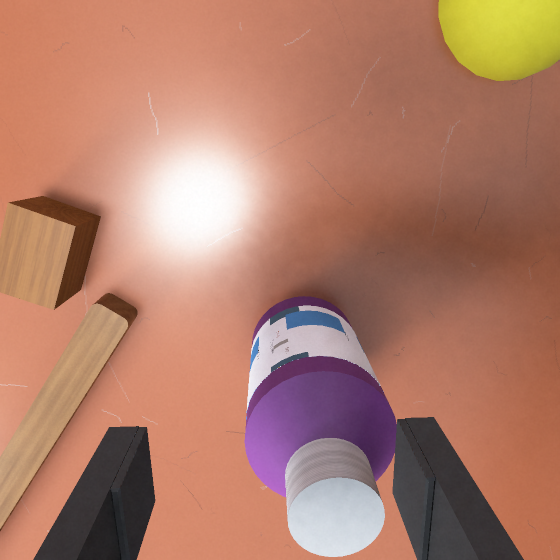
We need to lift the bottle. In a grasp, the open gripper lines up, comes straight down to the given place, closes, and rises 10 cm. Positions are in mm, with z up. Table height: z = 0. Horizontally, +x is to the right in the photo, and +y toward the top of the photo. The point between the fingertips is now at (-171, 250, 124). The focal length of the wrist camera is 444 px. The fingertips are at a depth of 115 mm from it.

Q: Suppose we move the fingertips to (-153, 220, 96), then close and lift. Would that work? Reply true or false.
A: true
